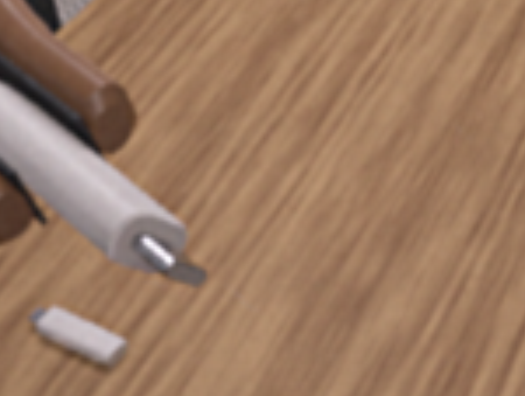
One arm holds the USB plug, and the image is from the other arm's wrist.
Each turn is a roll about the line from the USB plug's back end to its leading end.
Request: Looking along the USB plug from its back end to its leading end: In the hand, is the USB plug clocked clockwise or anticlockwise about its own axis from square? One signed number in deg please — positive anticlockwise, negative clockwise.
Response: -25.6

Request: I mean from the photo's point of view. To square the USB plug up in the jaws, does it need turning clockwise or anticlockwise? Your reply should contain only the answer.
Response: Clockwise

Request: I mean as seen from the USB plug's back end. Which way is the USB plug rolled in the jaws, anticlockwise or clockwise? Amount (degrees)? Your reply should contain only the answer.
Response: Clockwise, 25.6°

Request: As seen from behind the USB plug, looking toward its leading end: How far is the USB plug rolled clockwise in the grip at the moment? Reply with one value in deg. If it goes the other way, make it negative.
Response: 25.6
